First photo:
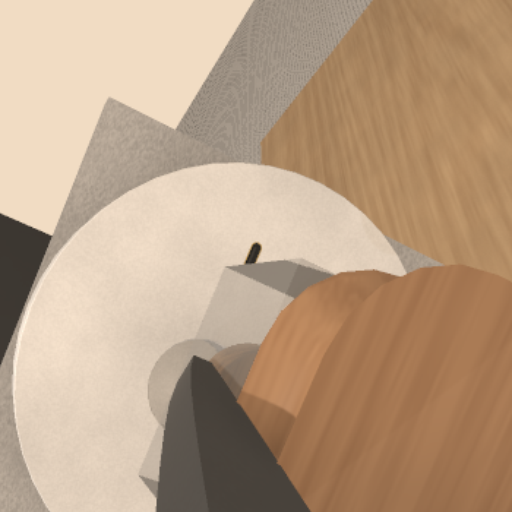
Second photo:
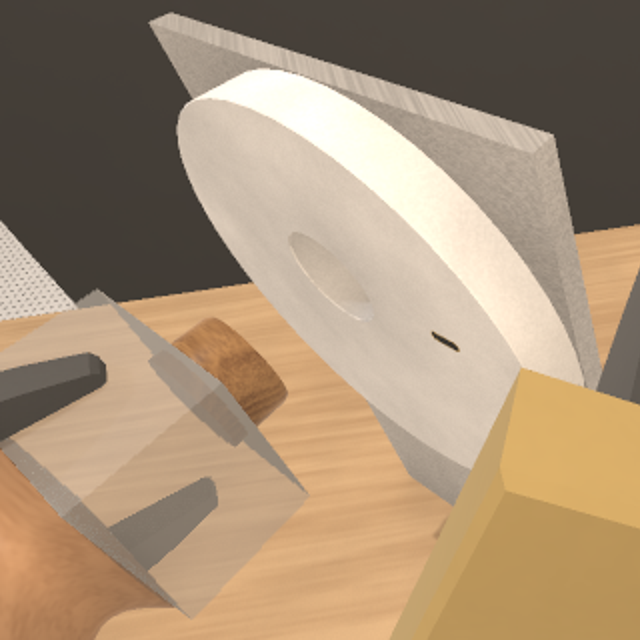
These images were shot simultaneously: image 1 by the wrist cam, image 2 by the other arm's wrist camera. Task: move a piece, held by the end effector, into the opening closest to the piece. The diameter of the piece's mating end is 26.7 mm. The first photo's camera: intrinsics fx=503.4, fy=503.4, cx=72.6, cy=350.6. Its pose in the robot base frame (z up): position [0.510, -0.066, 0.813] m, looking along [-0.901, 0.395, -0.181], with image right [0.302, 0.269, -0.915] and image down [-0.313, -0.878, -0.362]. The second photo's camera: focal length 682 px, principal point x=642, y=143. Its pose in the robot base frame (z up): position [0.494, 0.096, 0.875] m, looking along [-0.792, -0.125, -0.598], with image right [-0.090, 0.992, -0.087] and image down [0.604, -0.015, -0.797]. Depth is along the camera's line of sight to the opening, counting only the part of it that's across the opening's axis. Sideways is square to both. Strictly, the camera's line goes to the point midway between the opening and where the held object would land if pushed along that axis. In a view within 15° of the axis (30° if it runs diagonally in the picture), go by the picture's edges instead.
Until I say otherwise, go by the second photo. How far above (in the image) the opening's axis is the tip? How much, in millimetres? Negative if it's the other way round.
-2.2
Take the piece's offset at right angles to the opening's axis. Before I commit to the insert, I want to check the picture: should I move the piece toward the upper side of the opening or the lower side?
Move it toward the upper side in the picture.
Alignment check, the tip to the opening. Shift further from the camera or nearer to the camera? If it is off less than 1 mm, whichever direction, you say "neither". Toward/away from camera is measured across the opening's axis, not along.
Further
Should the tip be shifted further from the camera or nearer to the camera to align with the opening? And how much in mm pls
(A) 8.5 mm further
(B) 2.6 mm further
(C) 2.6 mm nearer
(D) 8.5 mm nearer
B
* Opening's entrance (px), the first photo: x=196, y=389
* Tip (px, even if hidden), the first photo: x=242, y=396
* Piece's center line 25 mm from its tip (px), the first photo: x=302, y=421
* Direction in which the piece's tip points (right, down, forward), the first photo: [-0.15, -0.11, 0.98]
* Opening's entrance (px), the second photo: x=330, y=278
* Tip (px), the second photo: x=248, y=357
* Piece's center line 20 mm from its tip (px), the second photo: x=164, y=427
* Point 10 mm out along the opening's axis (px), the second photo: x=297, y=305
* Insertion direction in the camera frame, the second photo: [0.53, -0.55, 0.65]
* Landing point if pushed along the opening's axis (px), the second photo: x=338, y=282
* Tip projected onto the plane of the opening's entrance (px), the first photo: x=200, y=378
